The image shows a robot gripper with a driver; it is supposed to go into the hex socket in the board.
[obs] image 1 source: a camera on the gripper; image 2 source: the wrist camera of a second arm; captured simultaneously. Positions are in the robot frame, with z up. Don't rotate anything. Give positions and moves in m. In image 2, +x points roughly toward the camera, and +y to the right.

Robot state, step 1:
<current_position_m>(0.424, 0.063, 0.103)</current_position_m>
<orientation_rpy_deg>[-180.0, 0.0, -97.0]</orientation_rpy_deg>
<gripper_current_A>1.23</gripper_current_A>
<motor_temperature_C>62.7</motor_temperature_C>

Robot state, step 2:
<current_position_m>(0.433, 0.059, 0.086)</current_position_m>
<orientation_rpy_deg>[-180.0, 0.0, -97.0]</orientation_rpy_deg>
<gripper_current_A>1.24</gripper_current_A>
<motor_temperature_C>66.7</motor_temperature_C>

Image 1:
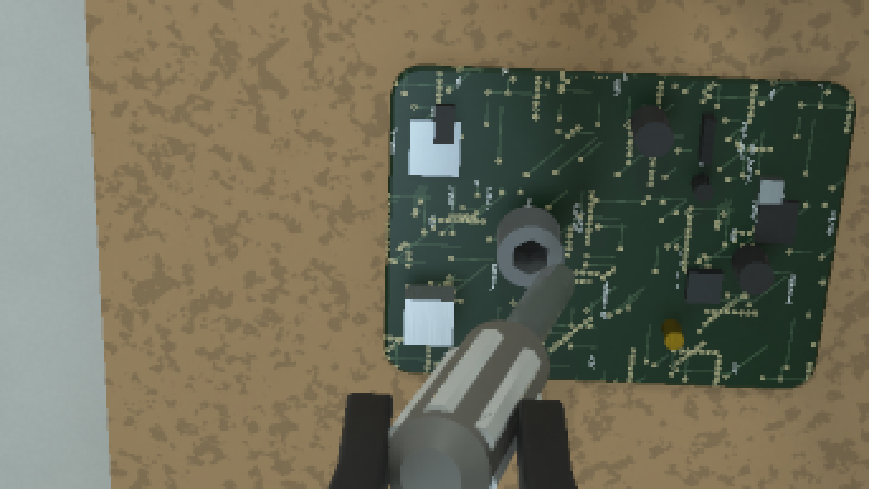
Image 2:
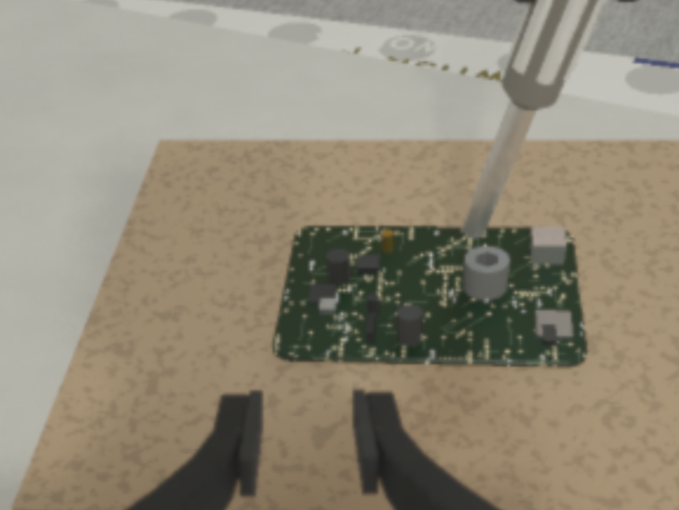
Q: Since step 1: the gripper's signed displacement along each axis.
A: (0.009, -0.004, -0.017)
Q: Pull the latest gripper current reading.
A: 1.24 A
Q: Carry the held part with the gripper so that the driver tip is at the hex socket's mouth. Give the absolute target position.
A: (0.433, 0.064, 0.077)
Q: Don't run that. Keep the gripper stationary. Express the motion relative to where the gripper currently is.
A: (0.000, 0.000, 0.000)
